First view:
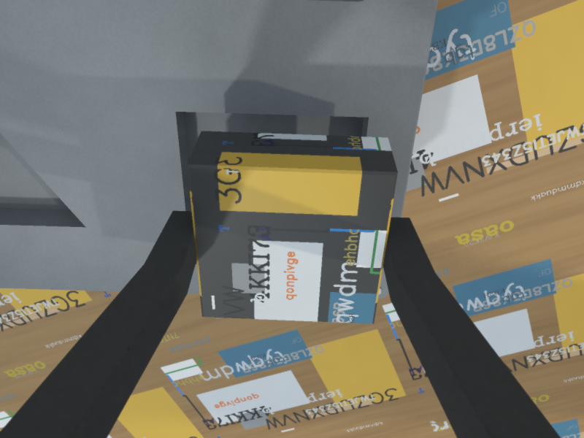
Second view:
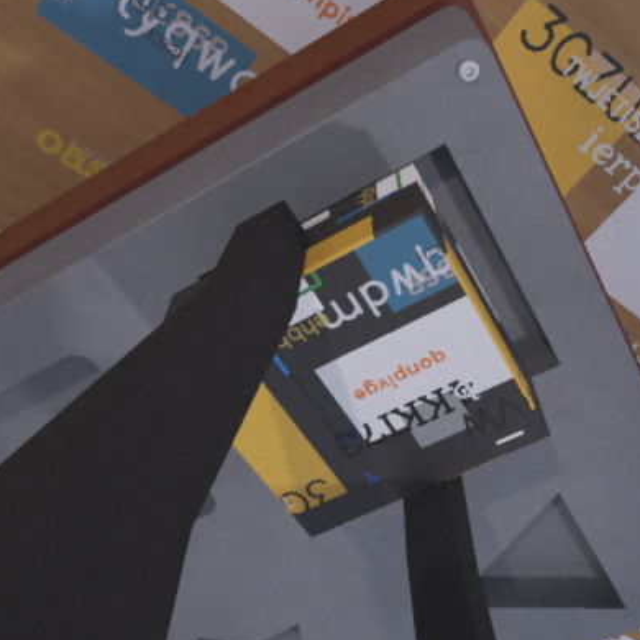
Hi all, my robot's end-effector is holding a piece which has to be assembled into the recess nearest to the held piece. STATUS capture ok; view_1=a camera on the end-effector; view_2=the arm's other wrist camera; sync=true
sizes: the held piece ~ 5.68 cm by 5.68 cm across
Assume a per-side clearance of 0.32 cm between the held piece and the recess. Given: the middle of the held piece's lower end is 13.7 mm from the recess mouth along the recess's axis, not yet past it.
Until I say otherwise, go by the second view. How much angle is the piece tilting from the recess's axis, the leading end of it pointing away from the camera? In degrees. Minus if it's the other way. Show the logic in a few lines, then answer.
If it were straight, the piece would be seen about 31° from end-on
It's seen about 32° from end-on
Its back end leans 32 - 31 = 1° away from the camera, so its leading end points towards the camera
=> -1
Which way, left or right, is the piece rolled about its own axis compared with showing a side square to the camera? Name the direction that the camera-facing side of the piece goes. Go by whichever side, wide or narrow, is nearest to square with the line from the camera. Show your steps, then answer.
Across its leading end, its midline runs from (251, 386) to (472, 277)
Square to the camera, that would run from (230, 337) to (484, 330)
So it's rolled about 28° left
=> left
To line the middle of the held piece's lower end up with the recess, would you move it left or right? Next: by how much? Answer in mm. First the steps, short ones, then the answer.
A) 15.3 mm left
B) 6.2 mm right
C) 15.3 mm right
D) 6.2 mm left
Leading end at (357, 334), recess at (384, 322)
Gap along the axis ≈ 13.7 mm
Pushed straight in, it lands at (358, 304)
Its miss has a component of 26.4 px left
Scale that way ≈ 4.26 px/mm
Offset = 26.4 / 4.26 = 6.2 mm
=> B
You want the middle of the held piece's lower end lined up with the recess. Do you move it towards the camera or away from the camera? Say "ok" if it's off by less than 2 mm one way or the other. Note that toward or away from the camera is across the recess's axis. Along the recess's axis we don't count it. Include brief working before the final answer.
The second view: leading end at (357, 334), recess at (384, 322)
The first view: leading end at (292, 211), recess at (271, 197)
Let g be the gap along the axis, d the offset away from the second view's camera, and s the offset to the right in the second view
s ≈ -6.2 mm
In the second view it looks 2.2 mm out along the axis: 0.5 g + 0.86 d + 0.03 s = 2.2
In the first view it looks 4.0 mm out along the axis: 0.51 g - 0.35 d + 0.78 s = 4.0
Solving: g = 13.7 mm, d = -5.2 mm
=> away
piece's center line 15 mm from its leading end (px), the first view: (290, 237)
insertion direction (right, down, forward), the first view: [0.01, -0.55, 0.84]
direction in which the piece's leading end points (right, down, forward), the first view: [0.03, -0.56, 0.83]
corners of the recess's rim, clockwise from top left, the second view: (196, 277), (445, 143), (561, 364), (337, 463)
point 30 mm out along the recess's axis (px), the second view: (388, 396)
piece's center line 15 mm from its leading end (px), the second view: (358, 373)
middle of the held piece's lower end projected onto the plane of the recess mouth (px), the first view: (292, 190)
